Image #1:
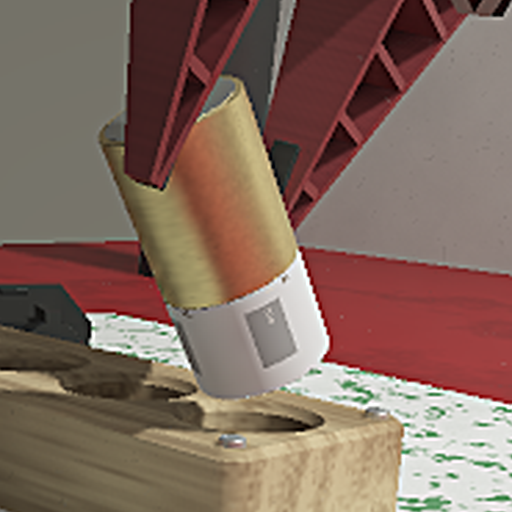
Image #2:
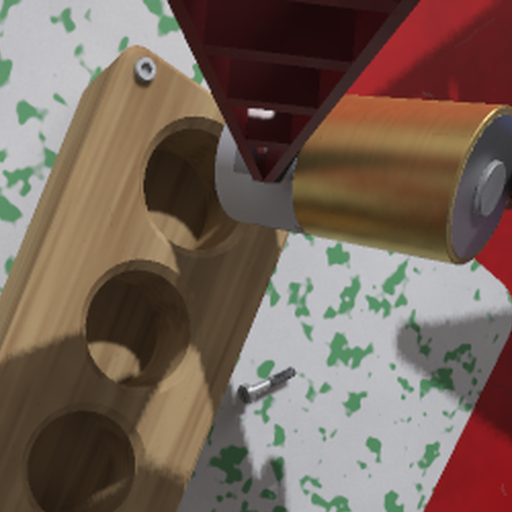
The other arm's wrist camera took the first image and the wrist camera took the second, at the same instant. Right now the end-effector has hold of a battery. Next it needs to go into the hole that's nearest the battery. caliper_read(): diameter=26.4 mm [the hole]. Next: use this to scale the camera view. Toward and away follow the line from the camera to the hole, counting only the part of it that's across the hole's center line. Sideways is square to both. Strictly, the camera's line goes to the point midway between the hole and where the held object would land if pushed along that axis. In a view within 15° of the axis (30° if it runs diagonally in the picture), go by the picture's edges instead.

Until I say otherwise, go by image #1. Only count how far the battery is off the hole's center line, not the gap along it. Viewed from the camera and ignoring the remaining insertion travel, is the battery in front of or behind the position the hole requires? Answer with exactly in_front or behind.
in_front
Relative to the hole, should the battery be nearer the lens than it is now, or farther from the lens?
Farther
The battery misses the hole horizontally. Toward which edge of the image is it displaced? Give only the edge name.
right
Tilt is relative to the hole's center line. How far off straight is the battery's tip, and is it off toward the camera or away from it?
19°, away from the camera
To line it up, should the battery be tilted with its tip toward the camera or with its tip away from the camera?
Tilt it 19° with its tip toward the camera.
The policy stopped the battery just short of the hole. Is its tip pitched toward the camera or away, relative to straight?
Its tip is pitched away from the camera.
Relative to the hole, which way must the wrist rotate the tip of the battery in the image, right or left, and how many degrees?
Left, 22 degrees
